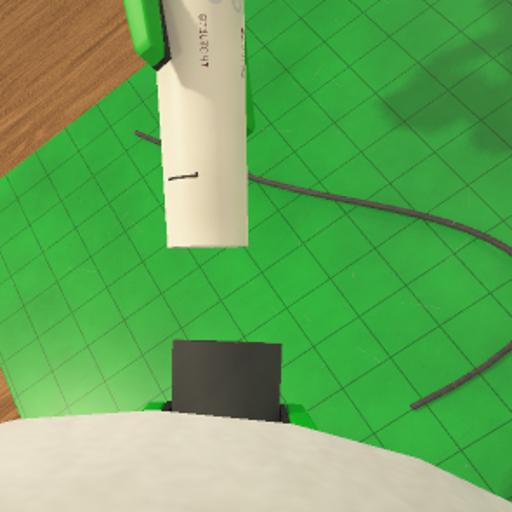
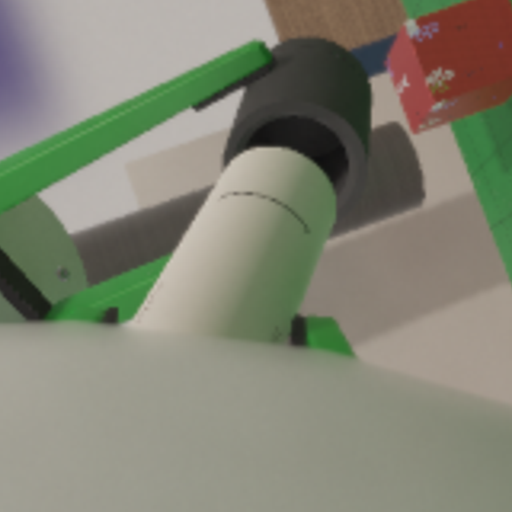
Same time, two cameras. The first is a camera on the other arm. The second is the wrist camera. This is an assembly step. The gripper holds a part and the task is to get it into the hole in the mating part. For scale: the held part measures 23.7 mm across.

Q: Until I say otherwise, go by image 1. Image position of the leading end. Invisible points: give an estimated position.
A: (208, 246)
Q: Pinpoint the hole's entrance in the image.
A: (227, 341)
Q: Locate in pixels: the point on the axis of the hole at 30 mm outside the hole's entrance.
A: (230, 236)
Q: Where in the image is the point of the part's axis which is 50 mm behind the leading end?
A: (200, 47)
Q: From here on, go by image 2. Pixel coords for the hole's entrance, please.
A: (294, 170)
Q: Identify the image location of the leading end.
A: (277, 201)
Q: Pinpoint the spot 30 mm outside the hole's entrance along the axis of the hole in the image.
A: (280, 240)
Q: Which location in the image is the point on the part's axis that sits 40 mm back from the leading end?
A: (214, 326)
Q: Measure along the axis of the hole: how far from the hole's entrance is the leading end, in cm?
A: 2.75 cm
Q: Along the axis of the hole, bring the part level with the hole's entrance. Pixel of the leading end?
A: (290, 139)
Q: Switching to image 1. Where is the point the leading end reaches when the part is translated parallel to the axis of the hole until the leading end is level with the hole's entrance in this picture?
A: (206, 340)
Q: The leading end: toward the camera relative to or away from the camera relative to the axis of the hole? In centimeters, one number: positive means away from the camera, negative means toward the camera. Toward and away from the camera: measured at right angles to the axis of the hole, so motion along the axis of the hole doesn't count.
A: 0.36
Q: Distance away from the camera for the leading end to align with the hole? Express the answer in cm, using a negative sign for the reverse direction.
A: -0.36
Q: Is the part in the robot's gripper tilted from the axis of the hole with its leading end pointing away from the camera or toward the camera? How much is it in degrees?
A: Away, 8°
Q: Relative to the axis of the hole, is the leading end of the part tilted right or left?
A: Right
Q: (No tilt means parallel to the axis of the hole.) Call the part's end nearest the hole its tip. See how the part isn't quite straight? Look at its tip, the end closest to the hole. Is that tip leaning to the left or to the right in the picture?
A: Right
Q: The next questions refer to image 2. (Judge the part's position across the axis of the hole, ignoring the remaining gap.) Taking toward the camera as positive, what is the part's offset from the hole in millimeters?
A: 7.0 mm
